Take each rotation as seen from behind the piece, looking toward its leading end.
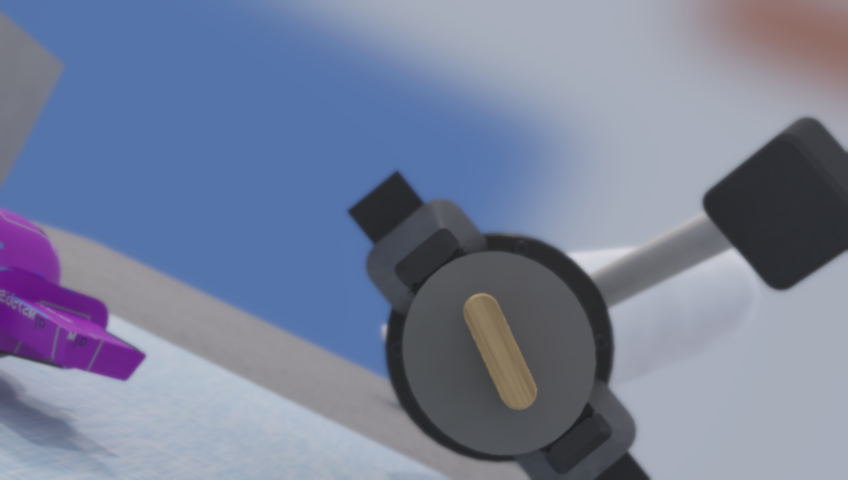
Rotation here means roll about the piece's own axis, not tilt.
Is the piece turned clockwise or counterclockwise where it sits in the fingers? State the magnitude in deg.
counterclockwise, 15°
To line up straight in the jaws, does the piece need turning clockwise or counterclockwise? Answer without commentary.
clockwise
